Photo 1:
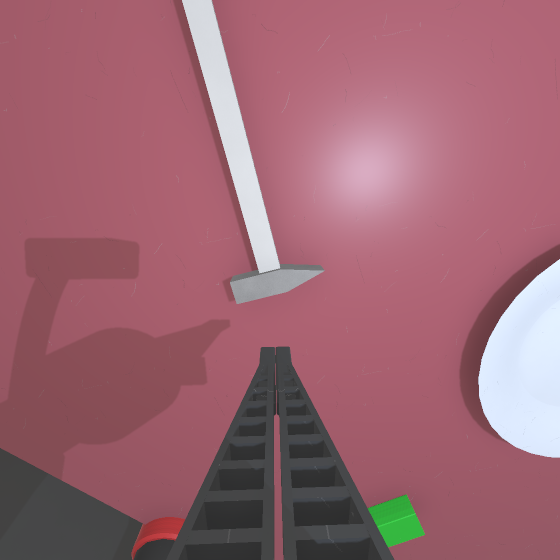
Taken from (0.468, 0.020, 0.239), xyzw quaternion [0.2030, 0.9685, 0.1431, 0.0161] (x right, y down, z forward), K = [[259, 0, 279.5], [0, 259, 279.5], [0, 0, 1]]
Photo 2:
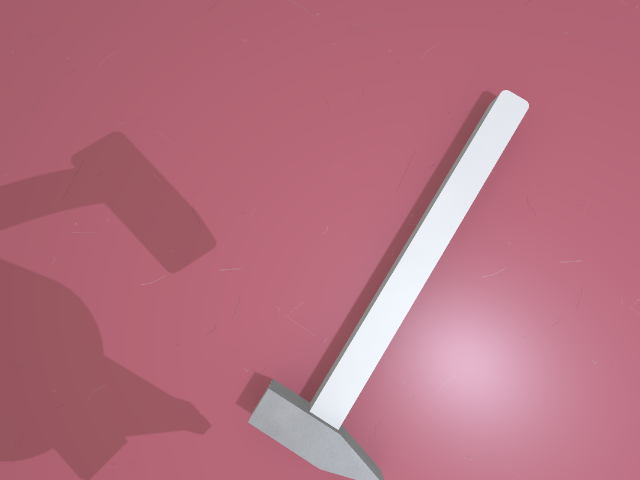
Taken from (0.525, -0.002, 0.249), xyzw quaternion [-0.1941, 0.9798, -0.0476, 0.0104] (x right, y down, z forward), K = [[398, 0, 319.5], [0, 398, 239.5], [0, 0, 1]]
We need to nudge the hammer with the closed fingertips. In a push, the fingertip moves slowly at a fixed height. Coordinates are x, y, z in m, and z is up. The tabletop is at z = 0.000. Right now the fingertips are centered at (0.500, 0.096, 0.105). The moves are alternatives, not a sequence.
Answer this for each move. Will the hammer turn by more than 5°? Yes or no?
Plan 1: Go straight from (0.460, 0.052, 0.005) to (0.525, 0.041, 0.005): Yes
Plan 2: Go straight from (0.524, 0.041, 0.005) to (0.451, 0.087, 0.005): Yes
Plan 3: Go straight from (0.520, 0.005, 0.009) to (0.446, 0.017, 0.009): Yes
